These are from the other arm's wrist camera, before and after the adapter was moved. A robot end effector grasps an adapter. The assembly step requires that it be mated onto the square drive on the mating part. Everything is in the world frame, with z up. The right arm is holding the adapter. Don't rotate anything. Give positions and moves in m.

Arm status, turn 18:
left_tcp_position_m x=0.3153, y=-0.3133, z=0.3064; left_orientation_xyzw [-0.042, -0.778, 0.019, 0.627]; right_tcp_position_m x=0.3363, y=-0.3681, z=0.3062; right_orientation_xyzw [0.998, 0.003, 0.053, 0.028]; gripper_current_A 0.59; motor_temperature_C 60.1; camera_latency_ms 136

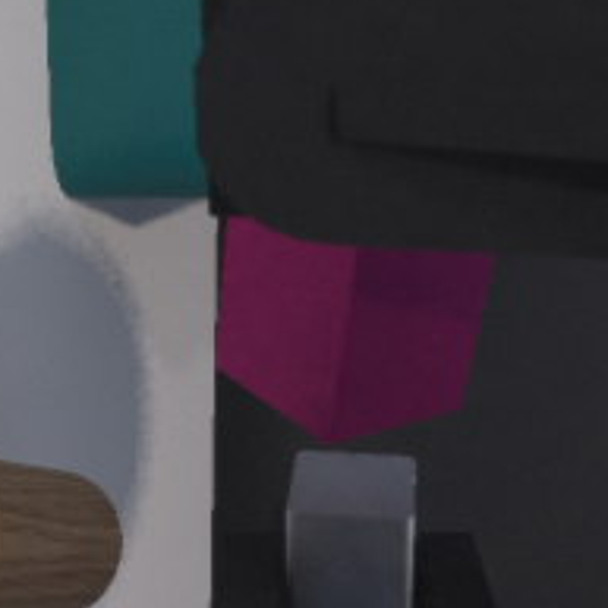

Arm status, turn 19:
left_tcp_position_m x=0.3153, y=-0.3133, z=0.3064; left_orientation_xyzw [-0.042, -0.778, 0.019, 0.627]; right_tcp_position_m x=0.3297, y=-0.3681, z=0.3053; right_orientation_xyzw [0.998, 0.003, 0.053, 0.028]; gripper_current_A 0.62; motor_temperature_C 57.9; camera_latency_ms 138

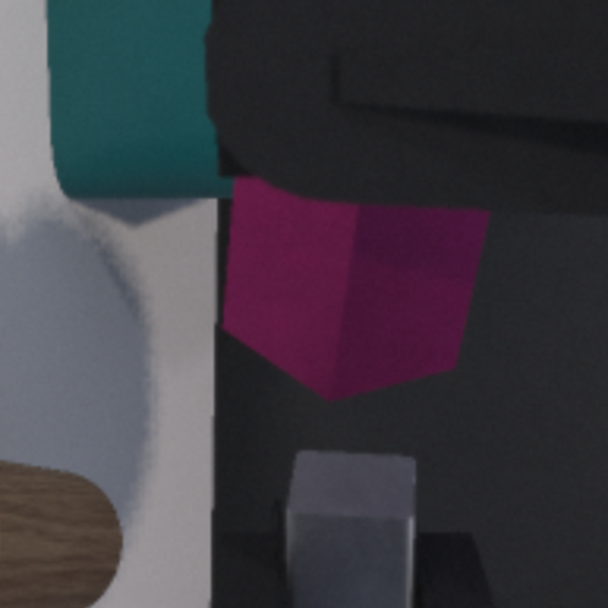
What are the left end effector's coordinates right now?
x=0.3153, y=-0.3133, z=0.3064
